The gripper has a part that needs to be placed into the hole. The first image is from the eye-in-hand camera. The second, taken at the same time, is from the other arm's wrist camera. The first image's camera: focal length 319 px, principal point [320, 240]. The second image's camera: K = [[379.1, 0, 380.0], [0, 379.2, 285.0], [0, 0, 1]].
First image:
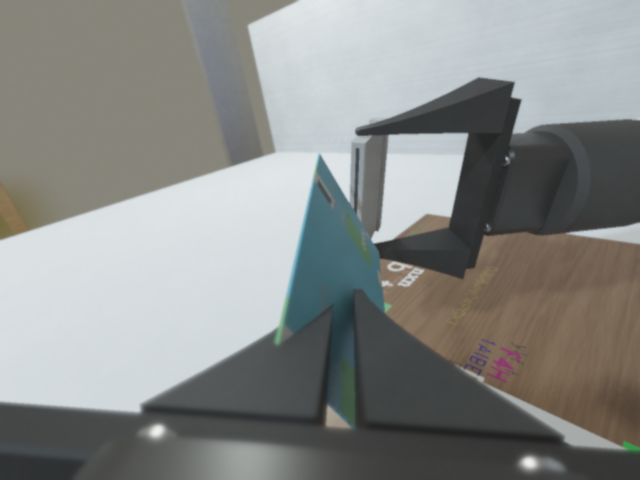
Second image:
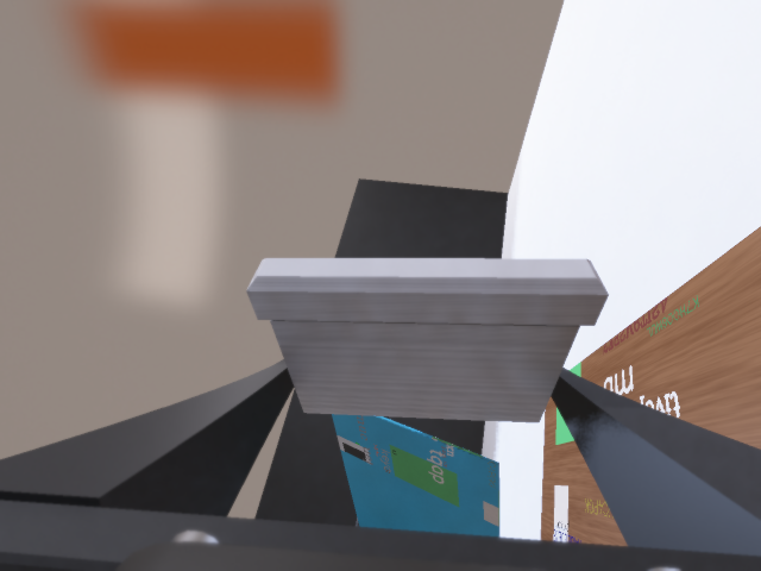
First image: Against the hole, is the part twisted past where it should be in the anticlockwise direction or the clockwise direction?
anticlockwise

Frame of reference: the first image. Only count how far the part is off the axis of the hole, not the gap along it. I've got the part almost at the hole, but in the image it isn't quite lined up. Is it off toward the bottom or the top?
top

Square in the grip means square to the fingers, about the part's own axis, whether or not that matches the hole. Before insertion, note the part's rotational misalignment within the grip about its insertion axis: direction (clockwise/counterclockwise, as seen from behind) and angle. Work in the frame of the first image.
Counterclockwise, 29°

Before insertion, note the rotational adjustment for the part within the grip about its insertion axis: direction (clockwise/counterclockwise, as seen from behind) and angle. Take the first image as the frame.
Clockwise, 29°

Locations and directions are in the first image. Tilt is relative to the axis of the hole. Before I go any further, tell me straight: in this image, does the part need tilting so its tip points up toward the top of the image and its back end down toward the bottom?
No

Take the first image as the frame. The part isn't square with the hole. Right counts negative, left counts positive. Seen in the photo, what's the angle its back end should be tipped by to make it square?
16°

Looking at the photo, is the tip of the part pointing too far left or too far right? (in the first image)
It's pointing too far left.

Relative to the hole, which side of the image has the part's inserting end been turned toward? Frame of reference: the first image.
Left
